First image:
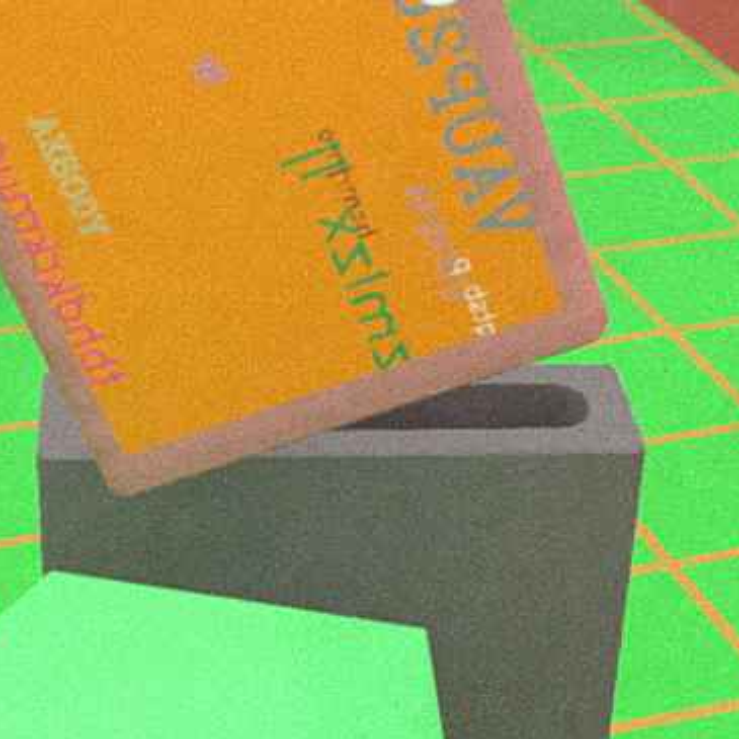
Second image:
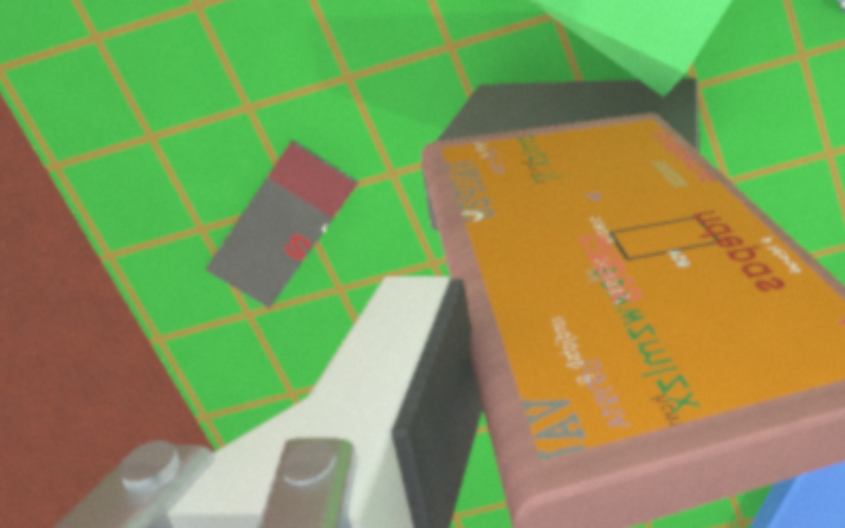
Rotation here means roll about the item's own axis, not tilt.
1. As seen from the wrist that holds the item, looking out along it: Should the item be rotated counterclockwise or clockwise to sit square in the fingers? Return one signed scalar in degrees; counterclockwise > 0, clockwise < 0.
0
